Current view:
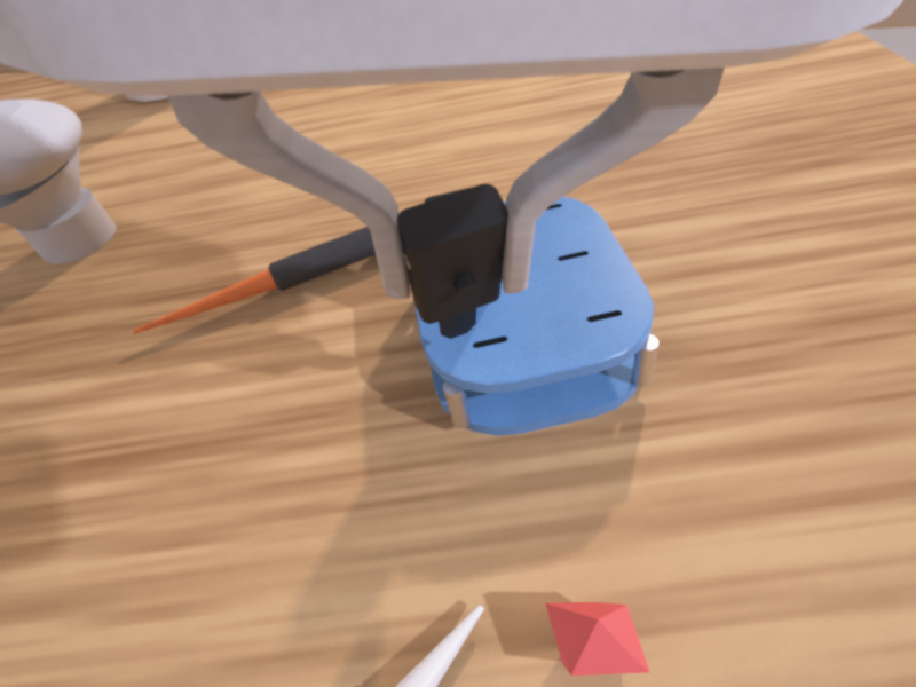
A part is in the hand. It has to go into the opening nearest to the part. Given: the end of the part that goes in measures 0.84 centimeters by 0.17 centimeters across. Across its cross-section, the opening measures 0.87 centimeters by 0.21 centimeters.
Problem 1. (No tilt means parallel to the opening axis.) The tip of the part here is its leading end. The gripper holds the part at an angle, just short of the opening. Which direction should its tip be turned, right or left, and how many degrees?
Right, 5 degrees
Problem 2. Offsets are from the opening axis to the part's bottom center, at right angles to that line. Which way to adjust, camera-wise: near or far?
Far.
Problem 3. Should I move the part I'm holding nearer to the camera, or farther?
I should move it farther.
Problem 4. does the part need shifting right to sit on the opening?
yes
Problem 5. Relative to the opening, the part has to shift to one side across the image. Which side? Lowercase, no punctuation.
right
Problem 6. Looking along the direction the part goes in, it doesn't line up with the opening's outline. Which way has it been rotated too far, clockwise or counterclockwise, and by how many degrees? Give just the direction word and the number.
counterclockwise 10
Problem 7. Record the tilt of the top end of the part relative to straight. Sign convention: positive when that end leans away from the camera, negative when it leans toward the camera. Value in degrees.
-20°
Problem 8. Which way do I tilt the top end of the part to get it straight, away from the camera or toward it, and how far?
Away from the camera, 20 degrees
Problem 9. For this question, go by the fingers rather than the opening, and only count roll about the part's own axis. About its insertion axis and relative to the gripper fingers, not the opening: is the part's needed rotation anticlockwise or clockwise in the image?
clockwise
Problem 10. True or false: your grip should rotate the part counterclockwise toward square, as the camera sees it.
False
